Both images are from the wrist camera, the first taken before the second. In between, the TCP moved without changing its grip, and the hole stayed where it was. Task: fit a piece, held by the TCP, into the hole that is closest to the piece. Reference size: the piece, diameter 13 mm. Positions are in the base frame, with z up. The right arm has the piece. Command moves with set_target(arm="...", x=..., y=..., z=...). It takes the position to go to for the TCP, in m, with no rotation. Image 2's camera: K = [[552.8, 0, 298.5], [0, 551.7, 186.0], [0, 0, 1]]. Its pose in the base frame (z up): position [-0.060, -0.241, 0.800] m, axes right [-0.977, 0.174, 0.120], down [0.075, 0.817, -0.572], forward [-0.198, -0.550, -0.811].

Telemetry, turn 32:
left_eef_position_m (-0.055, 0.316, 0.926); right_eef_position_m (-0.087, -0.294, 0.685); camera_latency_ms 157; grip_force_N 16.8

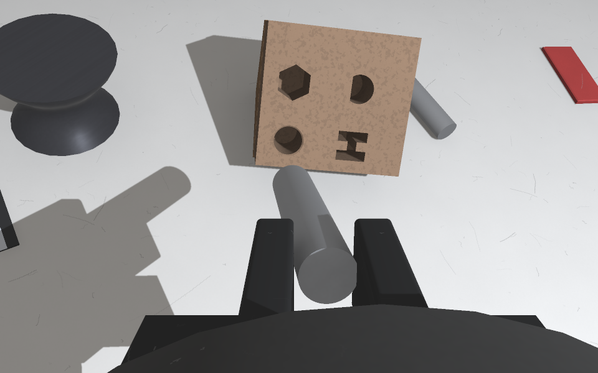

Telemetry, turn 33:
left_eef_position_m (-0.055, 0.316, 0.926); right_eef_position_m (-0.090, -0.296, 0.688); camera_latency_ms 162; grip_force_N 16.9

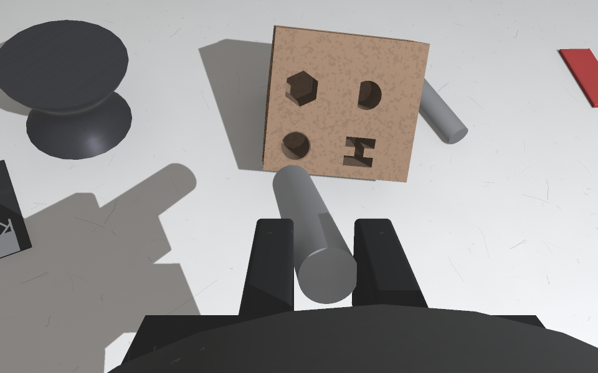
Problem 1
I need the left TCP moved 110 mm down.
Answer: set_target(arm="left", x=-0.055, y=0.316, z=0.816)
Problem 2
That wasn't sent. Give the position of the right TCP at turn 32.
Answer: (-0.087, -0.294, 0.685)
